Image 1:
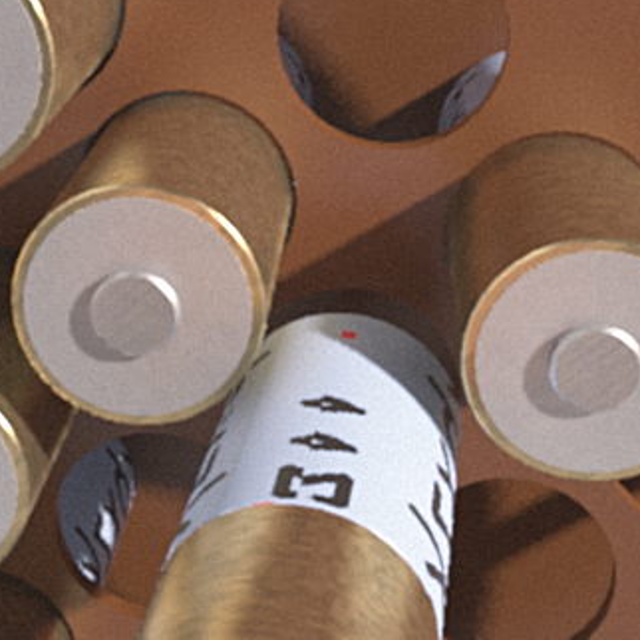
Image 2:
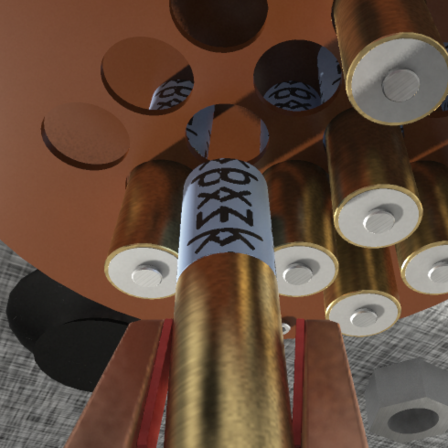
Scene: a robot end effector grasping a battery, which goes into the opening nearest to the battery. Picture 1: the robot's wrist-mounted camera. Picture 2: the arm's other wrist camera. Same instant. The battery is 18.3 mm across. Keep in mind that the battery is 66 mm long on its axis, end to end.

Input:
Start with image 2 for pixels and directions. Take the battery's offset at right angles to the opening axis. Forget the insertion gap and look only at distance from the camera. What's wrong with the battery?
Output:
Too far from the camera.
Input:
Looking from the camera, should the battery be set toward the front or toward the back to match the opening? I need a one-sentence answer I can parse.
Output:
It should be set toward the front.
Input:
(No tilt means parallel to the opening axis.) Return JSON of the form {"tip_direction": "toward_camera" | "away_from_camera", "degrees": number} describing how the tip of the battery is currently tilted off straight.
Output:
{"tip_direction": "away_from_camera", "degrees": 4}
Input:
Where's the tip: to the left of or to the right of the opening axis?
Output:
Right
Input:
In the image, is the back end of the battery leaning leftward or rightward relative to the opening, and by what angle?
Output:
Rightward, 4°
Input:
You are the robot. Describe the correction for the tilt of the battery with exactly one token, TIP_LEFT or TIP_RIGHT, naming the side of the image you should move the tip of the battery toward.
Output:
TIP_RIGHT
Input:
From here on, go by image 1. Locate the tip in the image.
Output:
(345,416)
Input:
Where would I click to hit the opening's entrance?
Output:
(349,391)
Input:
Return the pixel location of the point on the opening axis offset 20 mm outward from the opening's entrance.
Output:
(342,495)
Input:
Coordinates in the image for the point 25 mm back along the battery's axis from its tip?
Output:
(302,594)
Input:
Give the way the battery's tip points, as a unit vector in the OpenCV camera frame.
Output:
[0.19, -0.32, 0.93]
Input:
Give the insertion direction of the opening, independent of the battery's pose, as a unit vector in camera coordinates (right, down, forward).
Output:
[0.11, -0.27, 0.96]
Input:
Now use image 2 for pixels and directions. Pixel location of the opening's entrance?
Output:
(227,138)
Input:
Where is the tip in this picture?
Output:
(225,191)
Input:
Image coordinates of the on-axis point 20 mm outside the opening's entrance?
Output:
(221,196)
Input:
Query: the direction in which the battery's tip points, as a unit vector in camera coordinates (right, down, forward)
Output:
[-0.14, -0.59, 0.79]
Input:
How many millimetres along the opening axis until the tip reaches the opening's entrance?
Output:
14.0 mm
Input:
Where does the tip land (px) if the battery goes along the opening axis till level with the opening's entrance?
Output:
(229,151)
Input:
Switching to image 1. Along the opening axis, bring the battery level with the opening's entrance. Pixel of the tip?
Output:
(350,349)
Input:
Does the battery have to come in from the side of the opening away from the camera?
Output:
No
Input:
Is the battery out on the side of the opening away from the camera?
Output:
No
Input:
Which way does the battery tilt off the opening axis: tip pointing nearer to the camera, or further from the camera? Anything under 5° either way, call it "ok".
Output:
ok
